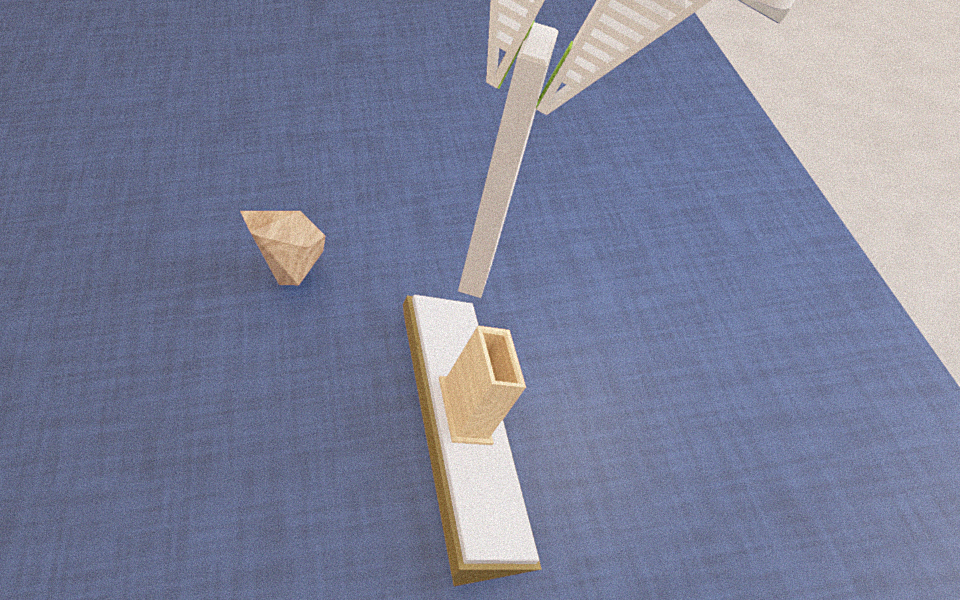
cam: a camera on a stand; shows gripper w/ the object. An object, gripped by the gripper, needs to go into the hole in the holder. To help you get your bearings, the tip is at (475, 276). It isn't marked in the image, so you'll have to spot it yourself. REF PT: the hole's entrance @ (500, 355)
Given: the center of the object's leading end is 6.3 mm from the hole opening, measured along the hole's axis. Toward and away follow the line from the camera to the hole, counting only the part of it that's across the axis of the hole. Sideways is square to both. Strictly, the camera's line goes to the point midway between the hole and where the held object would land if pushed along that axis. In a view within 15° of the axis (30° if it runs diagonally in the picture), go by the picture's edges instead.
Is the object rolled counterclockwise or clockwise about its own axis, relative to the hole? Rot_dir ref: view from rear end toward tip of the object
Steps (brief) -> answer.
Across its tip, its midline runs from (467, 274) to (483, 279)
Matched to the hole, that would run from (466, 276) to (483, 276)
So it's rolled about 24° clockwise
Final answer: Clockwise

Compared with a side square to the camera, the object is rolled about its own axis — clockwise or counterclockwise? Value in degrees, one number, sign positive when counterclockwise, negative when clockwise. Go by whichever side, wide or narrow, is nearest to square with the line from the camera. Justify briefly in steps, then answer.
Across its tip, its midline runs from (467, 274) to (483, 279)
Square to the camera, that would run from (466, 274) to (484, 279)
So it's rolled about 2° clockwise
Final answer: -2

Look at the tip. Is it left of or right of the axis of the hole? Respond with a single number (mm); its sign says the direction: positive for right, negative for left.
-26.3

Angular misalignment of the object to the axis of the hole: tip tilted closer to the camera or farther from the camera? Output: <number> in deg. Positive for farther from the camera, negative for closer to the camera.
7

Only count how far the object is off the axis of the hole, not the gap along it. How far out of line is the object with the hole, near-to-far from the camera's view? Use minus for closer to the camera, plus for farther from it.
+28.1 mm

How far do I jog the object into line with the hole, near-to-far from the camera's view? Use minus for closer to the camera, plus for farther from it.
-28.1 mm

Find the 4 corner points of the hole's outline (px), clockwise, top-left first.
(483, 330), (505, 333), (519, 381), (496, 379)

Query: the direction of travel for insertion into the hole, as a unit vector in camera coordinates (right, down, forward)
[-0.40, 0.67, 0.63]

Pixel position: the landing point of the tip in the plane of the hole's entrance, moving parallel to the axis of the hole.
(469, 286)

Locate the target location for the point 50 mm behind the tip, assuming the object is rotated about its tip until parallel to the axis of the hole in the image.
(525, 189)
